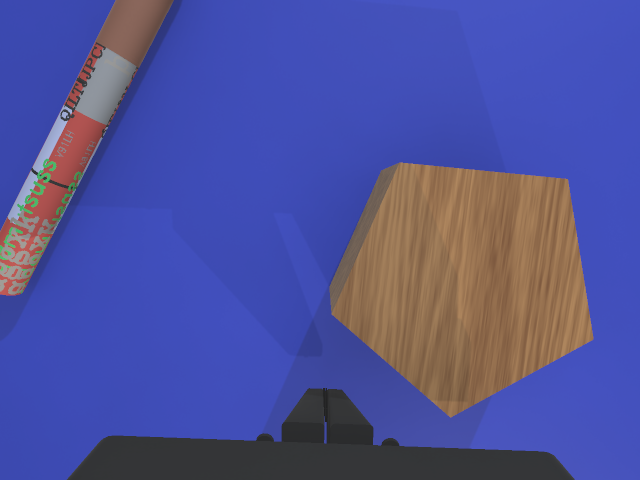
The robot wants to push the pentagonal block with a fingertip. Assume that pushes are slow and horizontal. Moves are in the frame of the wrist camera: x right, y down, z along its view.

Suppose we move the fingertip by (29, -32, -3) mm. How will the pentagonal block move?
It slides along with almost no turn.
